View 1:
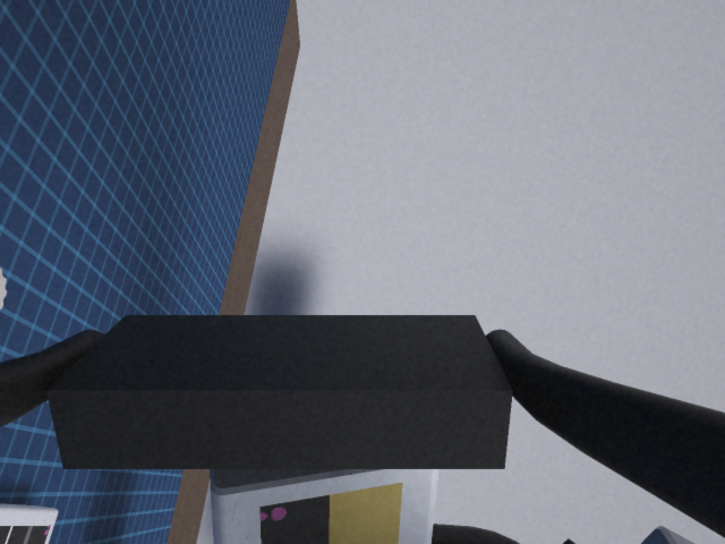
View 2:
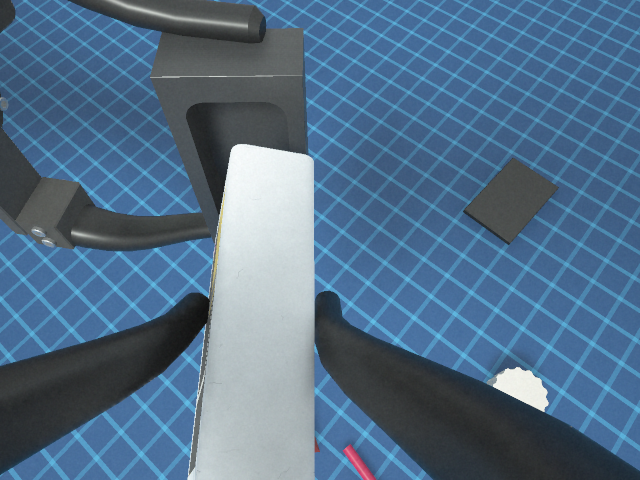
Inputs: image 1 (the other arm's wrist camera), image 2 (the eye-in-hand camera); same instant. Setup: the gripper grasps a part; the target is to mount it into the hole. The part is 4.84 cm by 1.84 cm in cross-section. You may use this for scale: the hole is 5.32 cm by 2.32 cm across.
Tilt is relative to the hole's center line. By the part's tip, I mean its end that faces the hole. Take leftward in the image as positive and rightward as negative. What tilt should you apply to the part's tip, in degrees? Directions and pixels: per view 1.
2°
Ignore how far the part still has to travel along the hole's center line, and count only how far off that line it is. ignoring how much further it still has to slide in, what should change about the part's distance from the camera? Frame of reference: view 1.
make it closer
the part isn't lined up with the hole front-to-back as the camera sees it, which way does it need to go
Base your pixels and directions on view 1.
forward, toward the camera
